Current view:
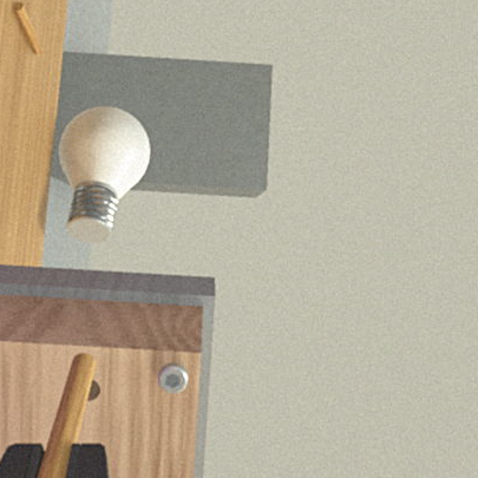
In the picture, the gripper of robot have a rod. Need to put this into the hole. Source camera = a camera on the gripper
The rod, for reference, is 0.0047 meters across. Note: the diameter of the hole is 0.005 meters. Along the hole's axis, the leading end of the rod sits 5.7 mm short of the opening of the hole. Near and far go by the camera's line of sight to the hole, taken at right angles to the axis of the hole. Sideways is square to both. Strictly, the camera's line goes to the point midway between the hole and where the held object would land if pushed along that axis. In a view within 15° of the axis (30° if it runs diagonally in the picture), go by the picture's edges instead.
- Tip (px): (84, 362)
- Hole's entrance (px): (88, 389)
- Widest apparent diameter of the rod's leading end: 24 px
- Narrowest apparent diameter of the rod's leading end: 18 px
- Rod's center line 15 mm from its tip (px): (66, 425)
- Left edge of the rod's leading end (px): (72, 358)
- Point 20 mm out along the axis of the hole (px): (66, 451)
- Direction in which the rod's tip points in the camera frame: [0.02, -0.43, 0.90]
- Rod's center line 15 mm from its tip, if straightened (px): (67, 405)
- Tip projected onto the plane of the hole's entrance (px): (89, 348)
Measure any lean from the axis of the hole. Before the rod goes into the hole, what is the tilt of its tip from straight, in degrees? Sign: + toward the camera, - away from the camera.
+16°
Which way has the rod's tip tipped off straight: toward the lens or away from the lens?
Toward the lens, by 16°.
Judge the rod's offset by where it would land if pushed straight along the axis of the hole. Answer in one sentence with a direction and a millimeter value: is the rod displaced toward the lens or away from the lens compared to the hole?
It is displaced 8.9 mm toward the lens.
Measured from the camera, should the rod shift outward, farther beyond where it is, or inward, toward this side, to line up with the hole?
Outward
